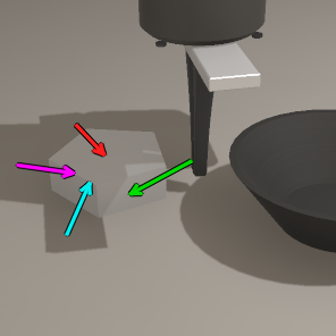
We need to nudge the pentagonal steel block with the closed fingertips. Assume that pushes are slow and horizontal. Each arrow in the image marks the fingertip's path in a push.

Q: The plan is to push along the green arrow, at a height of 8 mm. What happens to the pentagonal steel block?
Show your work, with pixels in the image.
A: The push goes from [191, 161] to [130, 193].
In the image, it goes mostly left.
The center of mass is at [111, 168].
The push's line passes below the center of mass.
Pushing left, below the center of mass, turns it clockwise.
Answer: It slides, and turns clockwise by about 35° (seen from above).
